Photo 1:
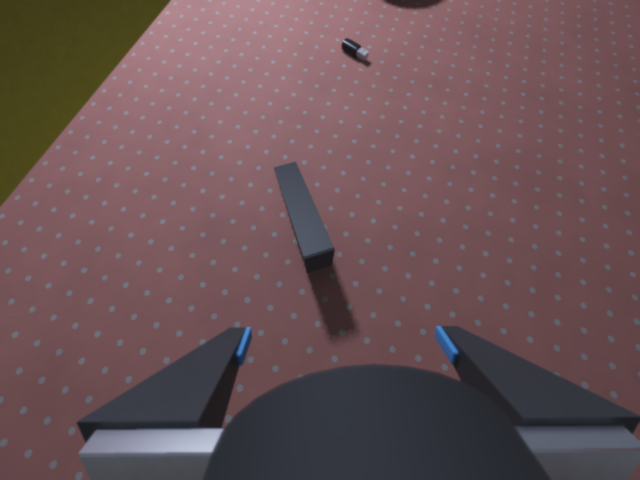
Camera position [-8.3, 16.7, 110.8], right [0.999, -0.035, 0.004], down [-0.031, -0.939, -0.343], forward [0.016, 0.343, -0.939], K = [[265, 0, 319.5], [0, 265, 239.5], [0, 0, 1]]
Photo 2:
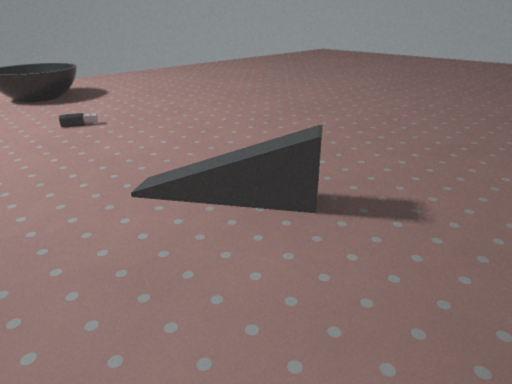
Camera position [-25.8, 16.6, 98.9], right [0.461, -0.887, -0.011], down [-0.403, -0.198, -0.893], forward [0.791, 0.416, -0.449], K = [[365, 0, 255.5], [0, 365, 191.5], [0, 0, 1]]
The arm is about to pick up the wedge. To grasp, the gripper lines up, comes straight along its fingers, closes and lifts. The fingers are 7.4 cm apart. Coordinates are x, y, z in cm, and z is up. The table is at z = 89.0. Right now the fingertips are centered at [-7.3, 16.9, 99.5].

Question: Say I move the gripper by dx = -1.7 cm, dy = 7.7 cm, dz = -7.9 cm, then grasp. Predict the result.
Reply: It's held firmly, and lifts cleanly.

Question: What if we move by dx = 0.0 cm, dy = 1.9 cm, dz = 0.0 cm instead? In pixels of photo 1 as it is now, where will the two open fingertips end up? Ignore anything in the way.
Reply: [254, 285] and [427, 284]

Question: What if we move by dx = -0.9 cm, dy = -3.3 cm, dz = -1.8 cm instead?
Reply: [235, 415] and [410, 414]

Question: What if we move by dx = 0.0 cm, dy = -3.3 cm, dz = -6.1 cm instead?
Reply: [273, 393] and [401, 392]

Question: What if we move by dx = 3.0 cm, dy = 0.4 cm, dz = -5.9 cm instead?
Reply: [322, 324] and [441, 323]
